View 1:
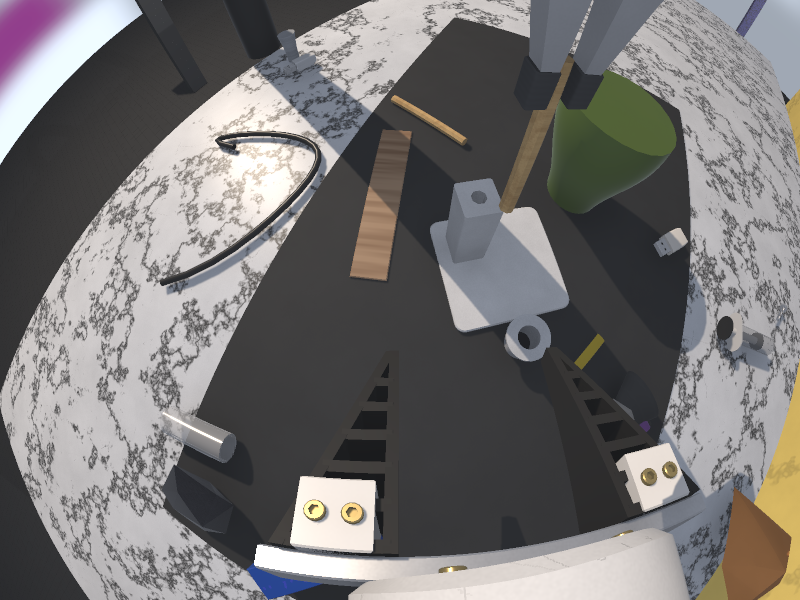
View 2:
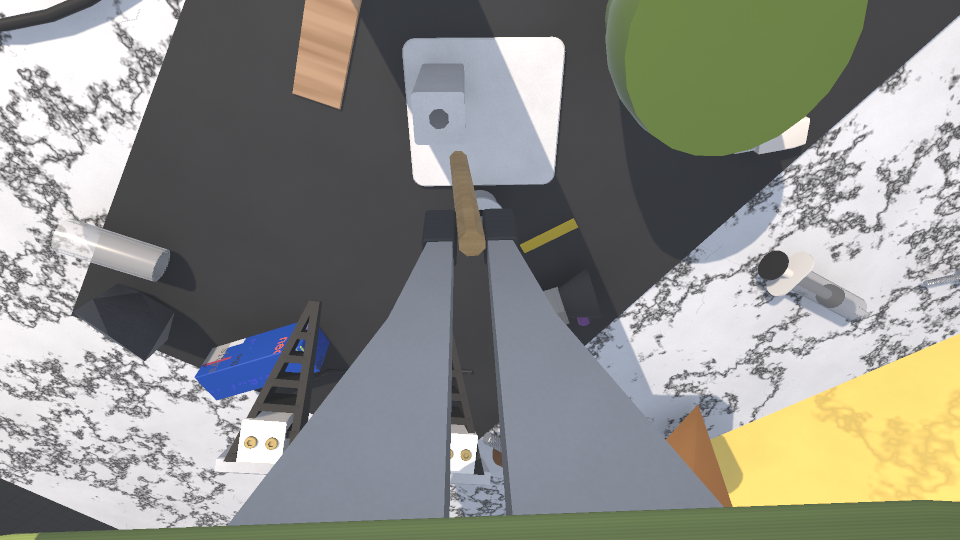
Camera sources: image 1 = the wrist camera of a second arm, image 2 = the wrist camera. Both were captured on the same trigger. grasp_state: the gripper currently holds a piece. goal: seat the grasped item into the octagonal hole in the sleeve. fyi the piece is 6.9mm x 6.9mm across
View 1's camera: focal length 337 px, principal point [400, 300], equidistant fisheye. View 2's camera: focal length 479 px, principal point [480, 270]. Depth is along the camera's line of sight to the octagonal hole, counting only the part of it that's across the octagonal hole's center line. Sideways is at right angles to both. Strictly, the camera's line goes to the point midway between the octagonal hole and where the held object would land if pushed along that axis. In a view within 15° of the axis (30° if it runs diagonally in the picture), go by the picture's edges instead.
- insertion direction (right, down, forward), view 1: [0.05, 0.28, 0.96]
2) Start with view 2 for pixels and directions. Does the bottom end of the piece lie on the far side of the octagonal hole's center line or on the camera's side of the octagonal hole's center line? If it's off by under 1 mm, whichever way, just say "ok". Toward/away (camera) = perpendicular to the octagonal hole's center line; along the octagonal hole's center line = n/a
far side
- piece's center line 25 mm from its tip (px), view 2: [461, 178]
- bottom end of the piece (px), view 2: [458, 159]
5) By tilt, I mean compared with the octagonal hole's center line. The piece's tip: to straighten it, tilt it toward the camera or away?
Toward, by 5°.
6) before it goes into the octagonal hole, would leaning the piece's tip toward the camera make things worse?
no
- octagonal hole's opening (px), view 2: [438, 119]
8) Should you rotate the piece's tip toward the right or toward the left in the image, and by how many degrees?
Toward the right, 3°
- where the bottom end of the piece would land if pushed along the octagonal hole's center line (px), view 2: [458, 151]
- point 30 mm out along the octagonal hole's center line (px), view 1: [489, 159]
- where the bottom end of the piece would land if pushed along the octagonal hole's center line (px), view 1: [501, 217]
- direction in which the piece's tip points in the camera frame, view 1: [0.01, 0.37, 0.93]
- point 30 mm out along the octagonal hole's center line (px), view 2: [435, 143]
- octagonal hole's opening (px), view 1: [479, 197]
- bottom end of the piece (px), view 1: [506, 207]
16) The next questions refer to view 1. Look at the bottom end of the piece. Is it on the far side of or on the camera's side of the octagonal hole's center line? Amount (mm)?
6.7 mm to the camera's side
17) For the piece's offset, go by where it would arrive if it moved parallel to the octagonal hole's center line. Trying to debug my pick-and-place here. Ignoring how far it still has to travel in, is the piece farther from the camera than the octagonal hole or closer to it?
Closer
